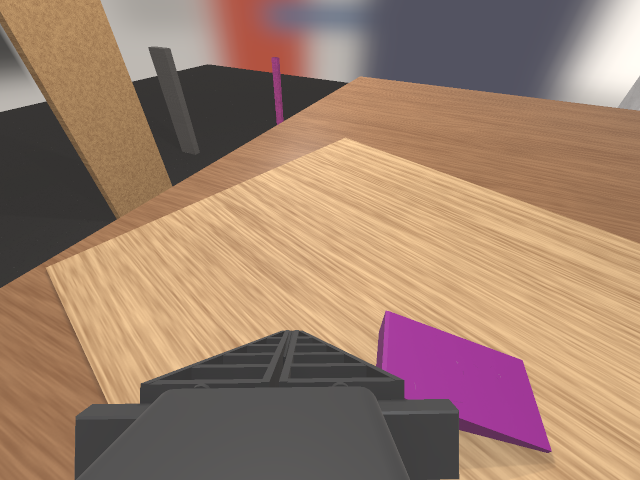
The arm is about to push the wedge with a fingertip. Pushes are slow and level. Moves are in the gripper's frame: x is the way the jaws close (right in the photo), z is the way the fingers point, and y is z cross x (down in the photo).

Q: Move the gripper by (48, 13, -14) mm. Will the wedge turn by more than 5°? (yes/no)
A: yes

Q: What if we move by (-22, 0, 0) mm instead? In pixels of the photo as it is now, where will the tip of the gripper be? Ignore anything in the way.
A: (249, 343)

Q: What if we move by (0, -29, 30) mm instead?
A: (295, 277)

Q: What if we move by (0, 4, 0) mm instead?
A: (292, 351)

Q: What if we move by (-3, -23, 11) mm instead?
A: (287, 292)

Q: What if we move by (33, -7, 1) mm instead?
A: (356, 327)
